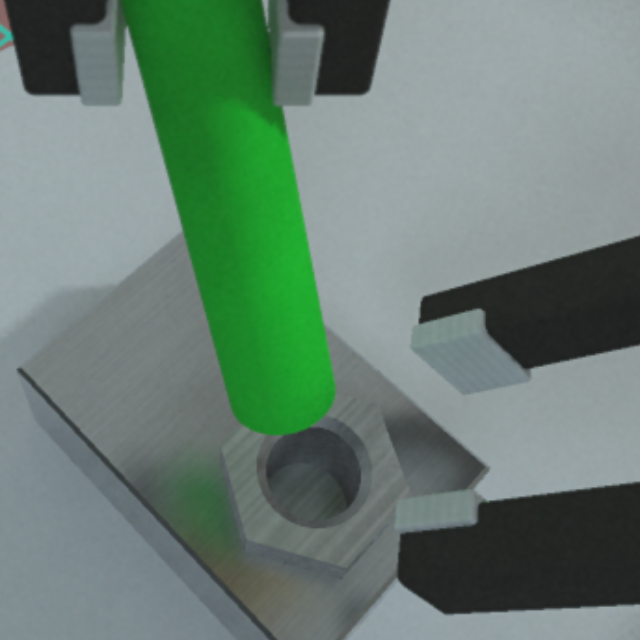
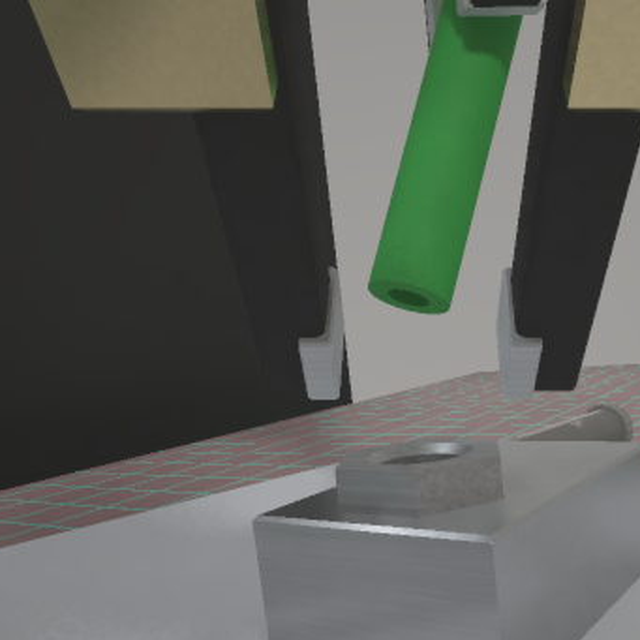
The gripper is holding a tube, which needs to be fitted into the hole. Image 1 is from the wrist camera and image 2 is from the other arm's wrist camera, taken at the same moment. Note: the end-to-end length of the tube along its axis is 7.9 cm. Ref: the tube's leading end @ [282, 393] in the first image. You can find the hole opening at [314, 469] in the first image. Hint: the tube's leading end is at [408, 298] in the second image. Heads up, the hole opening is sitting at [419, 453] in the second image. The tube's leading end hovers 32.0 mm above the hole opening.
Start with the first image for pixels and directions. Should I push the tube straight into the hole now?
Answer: Not yet. Swing the tube's upper end 17.8° right and 18.9° to the near side, pivoting on its tip. Move the tube 8.7 mm right. Then push it straight in.
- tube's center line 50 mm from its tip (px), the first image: [225, 147]
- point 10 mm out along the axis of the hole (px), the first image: [319, 452]
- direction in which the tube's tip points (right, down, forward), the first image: [0.21, 0.82, 0.53]
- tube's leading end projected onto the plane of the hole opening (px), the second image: [423, 445]
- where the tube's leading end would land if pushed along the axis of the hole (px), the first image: [271, 456]
